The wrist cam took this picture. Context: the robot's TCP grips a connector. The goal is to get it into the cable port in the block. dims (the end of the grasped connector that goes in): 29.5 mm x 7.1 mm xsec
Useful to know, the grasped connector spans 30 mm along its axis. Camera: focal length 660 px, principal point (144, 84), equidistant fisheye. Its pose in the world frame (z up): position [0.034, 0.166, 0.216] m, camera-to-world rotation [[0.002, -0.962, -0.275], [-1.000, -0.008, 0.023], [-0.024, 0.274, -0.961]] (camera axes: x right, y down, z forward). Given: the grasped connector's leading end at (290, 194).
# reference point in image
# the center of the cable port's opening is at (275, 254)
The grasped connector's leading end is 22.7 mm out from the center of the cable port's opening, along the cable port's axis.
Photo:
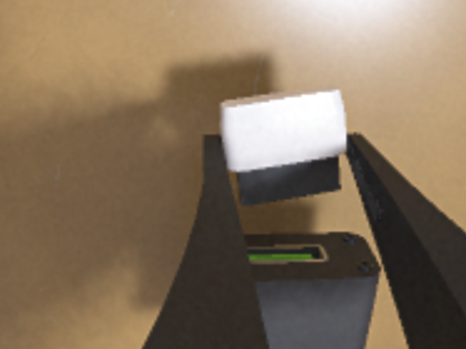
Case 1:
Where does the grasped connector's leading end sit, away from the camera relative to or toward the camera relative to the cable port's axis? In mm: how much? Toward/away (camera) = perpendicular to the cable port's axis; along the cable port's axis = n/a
toward, 4 mm
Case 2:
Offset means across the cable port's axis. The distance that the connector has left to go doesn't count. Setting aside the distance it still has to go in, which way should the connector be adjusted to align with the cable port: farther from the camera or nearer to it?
Farther
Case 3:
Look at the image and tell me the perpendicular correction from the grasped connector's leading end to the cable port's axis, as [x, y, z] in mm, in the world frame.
[0.0, 1.9, -4.3]
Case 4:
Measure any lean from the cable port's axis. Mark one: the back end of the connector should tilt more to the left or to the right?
right
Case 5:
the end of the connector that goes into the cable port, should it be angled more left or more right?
left
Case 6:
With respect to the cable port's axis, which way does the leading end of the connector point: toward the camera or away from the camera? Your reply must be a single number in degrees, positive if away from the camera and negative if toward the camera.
-3
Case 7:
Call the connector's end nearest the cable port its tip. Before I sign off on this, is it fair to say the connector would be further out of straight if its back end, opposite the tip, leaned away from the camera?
Yes
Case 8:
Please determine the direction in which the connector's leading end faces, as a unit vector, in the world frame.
[-0.98, -0.15, 0.09]
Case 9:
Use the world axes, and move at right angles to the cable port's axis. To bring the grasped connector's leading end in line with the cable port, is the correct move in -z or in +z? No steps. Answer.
-z
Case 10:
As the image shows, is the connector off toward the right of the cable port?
Yes
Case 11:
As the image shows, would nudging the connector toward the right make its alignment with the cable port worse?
Yes
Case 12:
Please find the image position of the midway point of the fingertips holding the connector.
(281, 138)
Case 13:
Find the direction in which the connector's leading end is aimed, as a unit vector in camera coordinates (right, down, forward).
[0.15, 0.97, 0.18]
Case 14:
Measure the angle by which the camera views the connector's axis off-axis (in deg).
69 deg
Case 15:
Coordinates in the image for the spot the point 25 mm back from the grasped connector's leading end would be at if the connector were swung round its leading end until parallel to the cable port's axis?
(296, 113)
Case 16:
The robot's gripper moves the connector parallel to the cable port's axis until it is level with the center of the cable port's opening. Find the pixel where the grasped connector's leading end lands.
(283, 261)
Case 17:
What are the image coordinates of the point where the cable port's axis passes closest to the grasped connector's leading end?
(281, 188)
